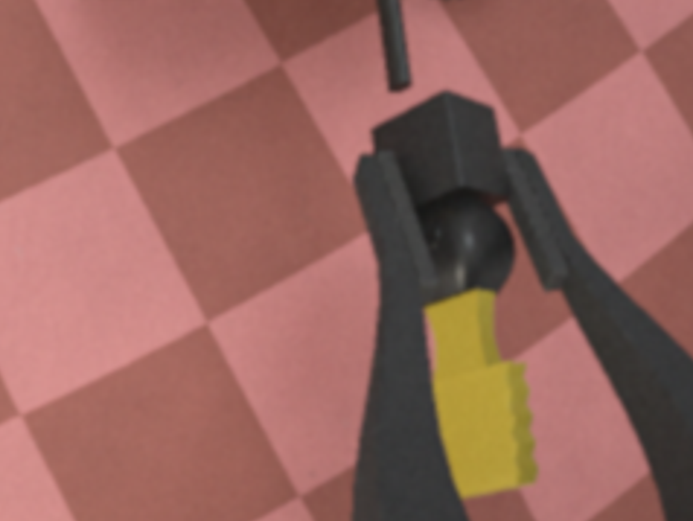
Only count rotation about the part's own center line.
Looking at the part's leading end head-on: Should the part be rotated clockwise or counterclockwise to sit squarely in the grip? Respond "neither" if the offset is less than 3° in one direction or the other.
clockwise
